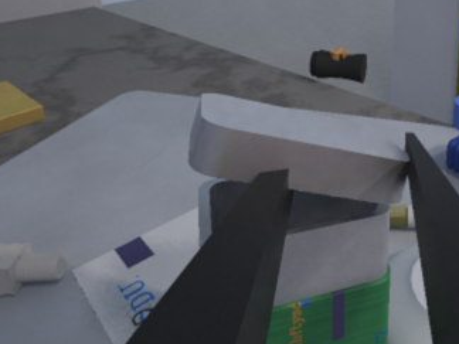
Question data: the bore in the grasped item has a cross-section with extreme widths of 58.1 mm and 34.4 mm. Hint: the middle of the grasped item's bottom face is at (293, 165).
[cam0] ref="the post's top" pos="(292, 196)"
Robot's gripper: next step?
Swing the grasped item's top 17° left and 15° toward the camera, pivoting on its leading end. Twist it 2° counterclockwise, as seen from its top. Shift the grasped item 3.2 mm away from the camera. Then guide it straight on.
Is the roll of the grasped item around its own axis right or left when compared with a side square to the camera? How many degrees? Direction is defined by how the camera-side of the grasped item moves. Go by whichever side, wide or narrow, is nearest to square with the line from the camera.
16° right
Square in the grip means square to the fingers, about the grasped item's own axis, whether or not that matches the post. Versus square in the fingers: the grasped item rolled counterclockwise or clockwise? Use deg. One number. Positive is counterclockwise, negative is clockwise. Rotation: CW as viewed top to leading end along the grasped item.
19
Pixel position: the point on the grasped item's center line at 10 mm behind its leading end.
(301, 134)
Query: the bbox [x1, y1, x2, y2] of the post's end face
[197, 154, 395, 254]
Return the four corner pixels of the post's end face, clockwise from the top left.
(197, 181), (359, 154), (395, 211), (199, 254)
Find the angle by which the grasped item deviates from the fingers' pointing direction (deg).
106
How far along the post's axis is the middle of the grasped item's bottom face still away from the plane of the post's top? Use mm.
13.1 mm
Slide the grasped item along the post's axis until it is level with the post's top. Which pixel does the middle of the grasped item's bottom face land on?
(293, 202)
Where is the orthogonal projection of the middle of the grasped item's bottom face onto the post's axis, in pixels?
(291, 160)
